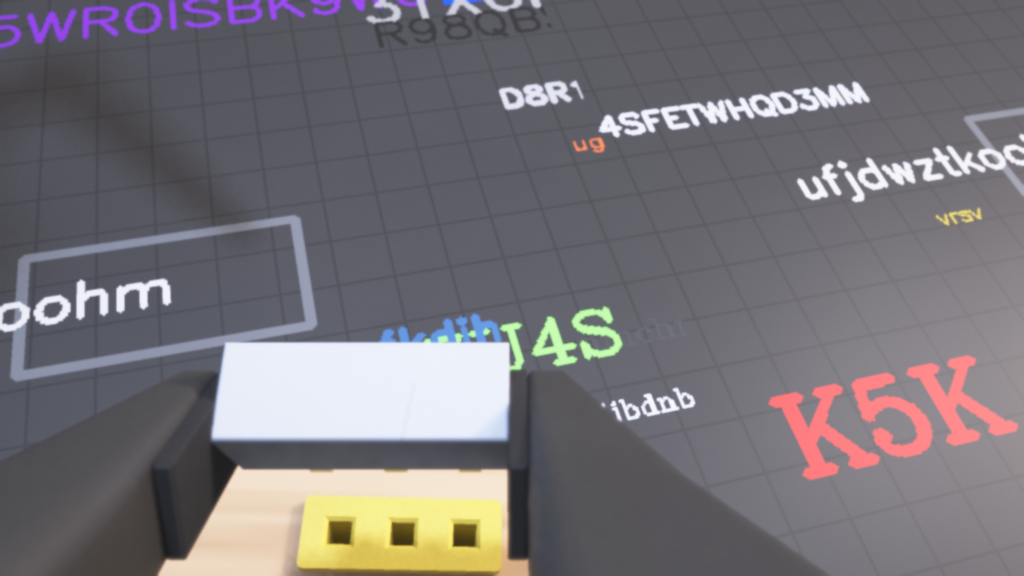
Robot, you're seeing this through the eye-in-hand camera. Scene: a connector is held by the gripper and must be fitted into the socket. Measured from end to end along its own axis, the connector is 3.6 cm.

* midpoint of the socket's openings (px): [402, 532]
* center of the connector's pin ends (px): [396, 461]
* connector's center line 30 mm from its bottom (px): [369, 404]
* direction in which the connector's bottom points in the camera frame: [0.00, 0.44, 0.90]
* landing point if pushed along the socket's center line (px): [402, 534]

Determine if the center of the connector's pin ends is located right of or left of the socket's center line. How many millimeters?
0 mm

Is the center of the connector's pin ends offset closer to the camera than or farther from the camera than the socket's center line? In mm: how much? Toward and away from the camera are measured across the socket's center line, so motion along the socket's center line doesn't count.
0 mm

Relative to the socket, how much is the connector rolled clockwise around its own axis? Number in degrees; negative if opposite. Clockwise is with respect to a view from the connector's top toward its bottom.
0

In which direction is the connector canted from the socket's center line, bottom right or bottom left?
right

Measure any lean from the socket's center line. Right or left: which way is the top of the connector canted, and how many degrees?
Left, 6 degrees

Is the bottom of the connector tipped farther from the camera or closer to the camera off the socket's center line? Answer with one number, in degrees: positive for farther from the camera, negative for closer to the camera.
10
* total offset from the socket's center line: 0 mm
